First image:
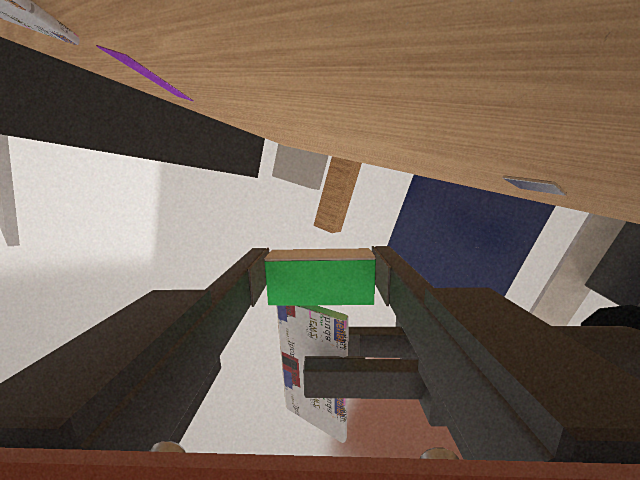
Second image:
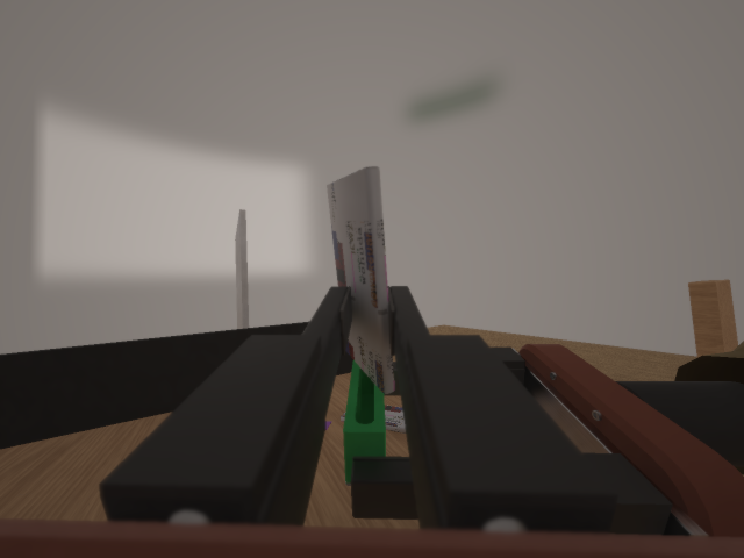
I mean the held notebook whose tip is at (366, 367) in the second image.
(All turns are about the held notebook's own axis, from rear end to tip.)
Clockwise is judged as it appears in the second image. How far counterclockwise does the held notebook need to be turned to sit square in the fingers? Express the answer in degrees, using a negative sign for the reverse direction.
-28.1
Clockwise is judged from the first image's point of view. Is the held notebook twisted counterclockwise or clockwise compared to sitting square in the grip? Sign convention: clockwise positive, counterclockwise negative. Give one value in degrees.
28.1
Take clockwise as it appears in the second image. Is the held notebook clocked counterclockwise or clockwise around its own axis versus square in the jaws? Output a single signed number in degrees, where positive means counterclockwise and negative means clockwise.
28.1
